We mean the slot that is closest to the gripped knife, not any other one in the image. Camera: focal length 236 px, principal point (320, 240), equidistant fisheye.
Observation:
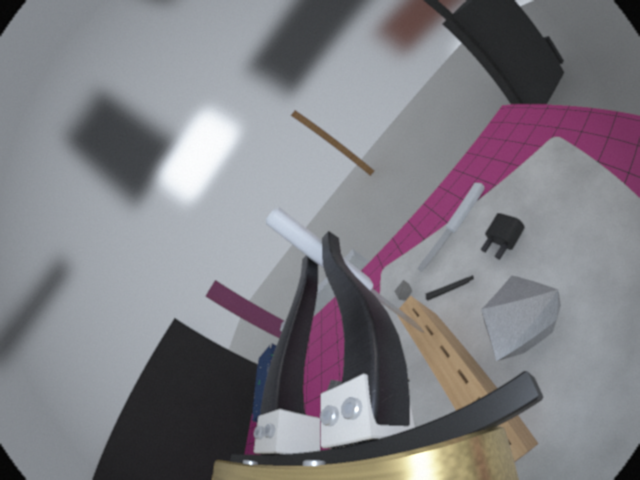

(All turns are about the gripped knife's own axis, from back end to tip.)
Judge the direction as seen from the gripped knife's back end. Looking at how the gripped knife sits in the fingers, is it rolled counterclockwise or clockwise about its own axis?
counterclockwise

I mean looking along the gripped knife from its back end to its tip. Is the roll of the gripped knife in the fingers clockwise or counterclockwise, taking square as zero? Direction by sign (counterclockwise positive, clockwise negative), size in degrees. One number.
15

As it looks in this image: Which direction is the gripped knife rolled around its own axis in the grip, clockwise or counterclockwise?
counterclockwise
